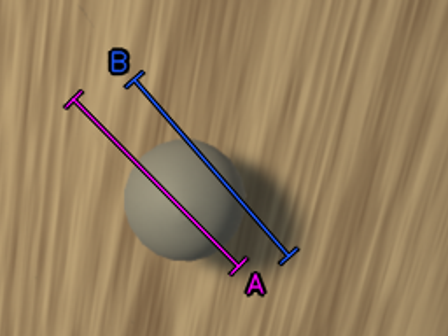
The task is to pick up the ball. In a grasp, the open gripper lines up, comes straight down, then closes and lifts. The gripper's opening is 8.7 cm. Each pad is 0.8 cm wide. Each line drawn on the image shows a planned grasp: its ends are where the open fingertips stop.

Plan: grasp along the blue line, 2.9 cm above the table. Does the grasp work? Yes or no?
No
